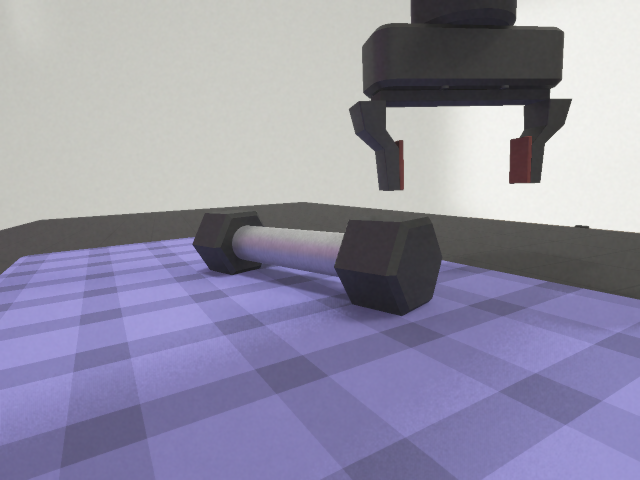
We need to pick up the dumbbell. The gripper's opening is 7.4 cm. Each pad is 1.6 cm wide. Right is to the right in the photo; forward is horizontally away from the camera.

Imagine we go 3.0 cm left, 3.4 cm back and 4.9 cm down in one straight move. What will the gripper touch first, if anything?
The dumbbell
